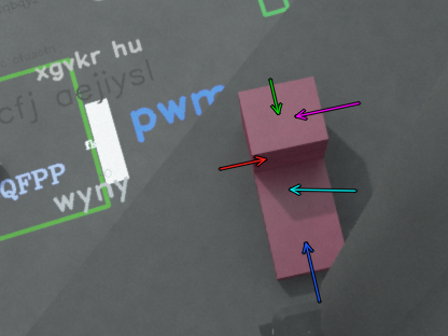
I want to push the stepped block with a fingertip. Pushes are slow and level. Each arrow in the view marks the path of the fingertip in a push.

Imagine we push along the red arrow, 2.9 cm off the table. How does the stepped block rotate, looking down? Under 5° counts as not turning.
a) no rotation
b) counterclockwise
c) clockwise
a
